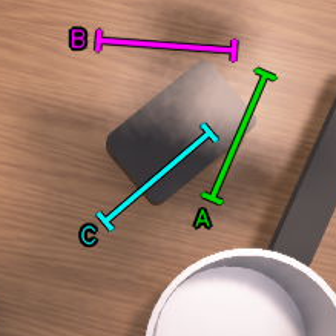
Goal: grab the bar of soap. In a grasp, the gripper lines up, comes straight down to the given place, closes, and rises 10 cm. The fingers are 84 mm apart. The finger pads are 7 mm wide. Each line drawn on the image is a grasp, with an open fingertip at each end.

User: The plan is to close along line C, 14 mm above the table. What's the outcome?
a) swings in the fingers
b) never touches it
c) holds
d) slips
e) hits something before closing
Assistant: e
